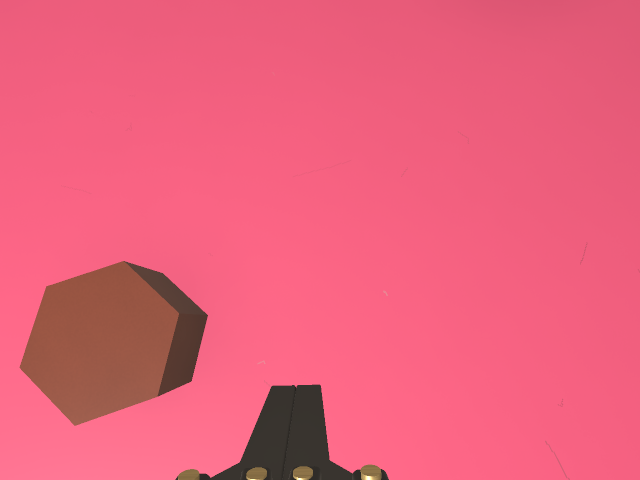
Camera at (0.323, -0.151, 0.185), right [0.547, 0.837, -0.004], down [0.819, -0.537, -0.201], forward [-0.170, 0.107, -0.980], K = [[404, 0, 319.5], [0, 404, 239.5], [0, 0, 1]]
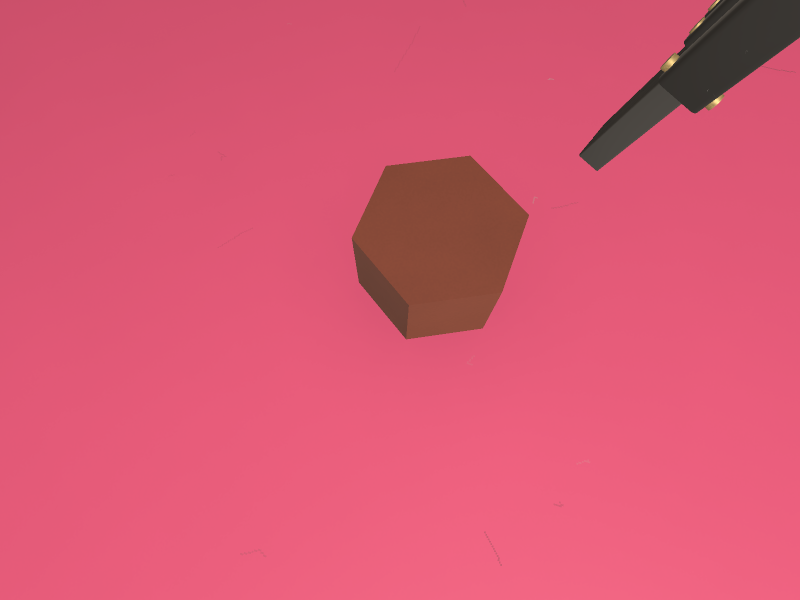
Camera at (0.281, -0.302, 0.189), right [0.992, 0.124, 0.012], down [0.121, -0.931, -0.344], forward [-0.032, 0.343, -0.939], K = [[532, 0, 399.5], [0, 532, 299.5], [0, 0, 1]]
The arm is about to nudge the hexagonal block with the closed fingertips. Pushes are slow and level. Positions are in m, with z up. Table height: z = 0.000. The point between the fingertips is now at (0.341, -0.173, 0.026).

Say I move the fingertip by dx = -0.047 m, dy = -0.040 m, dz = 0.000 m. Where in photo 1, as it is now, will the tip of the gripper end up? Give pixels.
(140, 348)

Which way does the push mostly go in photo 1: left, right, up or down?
left

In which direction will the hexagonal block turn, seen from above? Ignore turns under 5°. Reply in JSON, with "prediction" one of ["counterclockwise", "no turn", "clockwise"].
{"prediction": "no turn"}
